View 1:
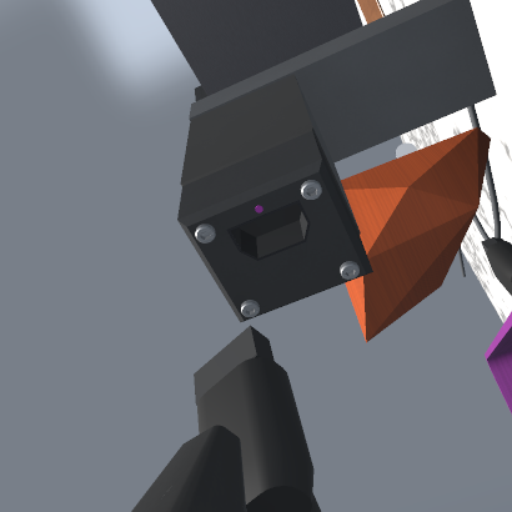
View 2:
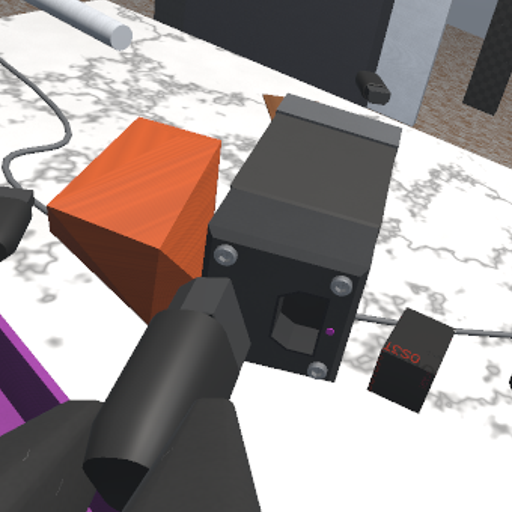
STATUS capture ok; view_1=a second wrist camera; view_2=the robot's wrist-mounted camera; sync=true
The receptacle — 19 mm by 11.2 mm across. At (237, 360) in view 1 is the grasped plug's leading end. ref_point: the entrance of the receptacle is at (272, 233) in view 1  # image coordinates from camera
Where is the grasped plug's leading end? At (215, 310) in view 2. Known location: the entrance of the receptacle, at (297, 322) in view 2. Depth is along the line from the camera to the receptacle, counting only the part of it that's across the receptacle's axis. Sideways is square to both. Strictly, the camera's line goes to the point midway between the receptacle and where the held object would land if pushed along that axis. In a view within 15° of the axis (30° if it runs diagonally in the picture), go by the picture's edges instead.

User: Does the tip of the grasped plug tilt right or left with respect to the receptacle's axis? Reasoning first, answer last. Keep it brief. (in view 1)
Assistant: Tip at (237, 360)
30 mm back along its center line: (256, 474)
If it were straight, that would be at (239, 480)
The difference has a component of 17.6 px right
At about 5.21 px/mm, that's 17.6 / 5.21 = 3.4 mm
Its tail end leans asin(3.4 / 30) = 7° that way, so its tip points left
Answer: left
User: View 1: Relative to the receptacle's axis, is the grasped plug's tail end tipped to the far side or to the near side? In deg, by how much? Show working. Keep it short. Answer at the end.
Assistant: If it were straight, the grasped plug would be seen about 46° from end-on
It's seen about 44° from end-on
Its tail end leans 46 - 44 = 2° to the near side, so its tip points to the far side
Answer: near side, 2°
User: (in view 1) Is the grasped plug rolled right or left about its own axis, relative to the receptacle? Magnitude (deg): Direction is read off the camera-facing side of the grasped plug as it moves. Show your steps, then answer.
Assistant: Across its tip, its midline runs from (209, 384) to (265, 336)
Matched to the receptacle, that would run from (202, 377) to (272, 343)
So it's rolled about 18° left
Answer: left, 18°
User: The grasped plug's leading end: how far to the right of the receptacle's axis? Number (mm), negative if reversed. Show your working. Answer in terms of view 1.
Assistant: Tip at (237, 360), receptacle at (272, 233)
Gap along the axis ≈ 22.0 mm
Pushed straight in, it lands at (236, 299)
Its miss has a component of 40.4 px left
Scale that way ≈ 3.72 px/mm
Offset = 40.4 / 3.72 = 10.9 mm
Answer: -10.9
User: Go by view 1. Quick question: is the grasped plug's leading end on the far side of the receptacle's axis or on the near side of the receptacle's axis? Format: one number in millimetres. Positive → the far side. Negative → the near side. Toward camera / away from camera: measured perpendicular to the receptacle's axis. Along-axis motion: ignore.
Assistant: +20.9
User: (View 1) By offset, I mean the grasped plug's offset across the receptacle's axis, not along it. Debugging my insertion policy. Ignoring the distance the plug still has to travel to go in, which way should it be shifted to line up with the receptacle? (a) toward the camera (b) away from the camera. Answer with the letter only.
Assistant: a
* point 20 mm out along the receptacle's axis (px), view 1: (278, 282)
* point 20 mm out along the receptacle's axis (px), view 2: (278, 380)
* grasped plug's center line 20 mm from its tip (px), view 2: (177, 390)
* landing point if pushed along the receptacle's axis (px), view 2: (245, 250)
